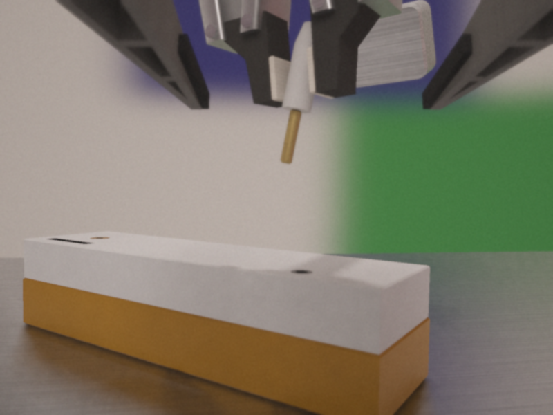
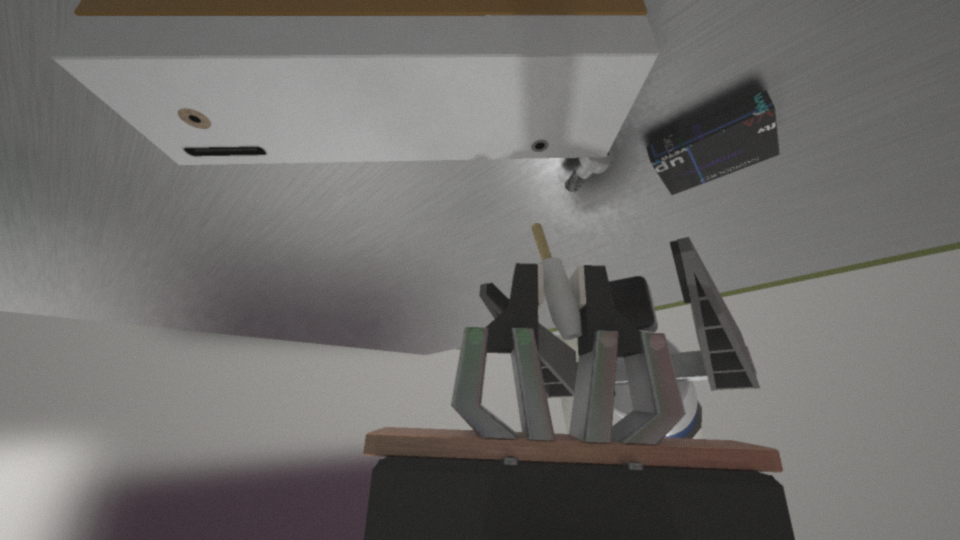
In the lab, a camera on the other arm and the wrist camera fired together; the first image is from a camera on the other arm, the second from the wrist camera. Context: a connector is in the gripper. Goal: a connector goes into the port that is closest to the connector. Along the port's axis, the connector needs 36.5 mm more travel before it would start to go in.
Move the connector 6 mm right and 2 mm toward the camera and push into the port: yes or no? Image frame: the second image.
No. Swing the connector's rear end 10 degrees left and 3 degrees away from the camera, pivoting on its tip. Then make that move, and push it straight in.
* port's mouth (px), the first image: (301,271)
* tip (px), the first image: (285,163)
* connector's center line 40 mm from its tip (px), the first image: (309,43)
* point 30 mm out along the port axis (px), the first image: (303,183)
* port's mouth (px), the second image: (539,145)
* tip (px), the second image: (535,225)
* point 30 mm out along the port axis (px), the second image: (548,206)
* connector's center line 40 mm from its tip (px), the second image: (566,319)
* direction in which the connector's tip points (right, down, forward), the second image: [-0.20, -0.87, 0.46]
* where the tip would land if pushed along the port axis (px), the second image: (527,151)
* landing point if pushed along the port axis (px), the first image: (283,271)
